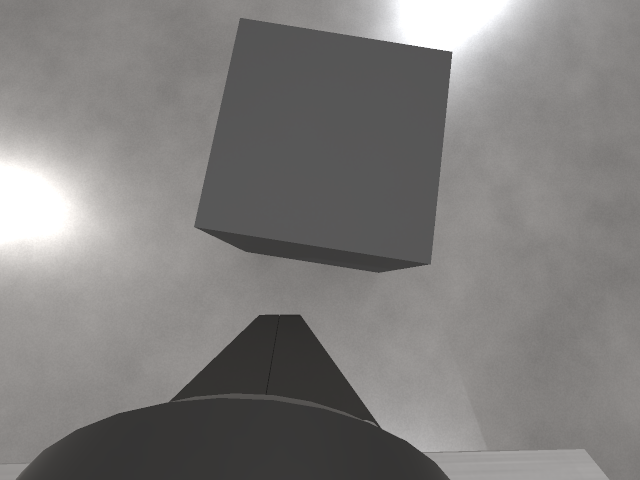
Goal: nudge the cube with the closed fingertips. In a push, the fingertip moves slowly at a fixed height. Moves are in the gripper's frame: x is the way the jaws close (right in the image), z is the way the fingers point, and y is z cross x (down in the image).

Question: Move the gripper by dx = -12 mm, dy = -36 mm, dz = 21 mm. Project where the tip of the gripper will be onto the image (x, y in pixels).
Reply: (245, 195)

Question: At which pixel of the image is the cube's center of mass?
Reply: (325, 174)

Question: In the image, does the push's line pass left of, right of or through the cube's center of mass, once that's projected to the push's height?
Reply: Left of it

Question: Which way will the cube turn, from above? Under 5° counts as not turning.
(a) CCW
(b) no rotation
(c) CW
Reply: c
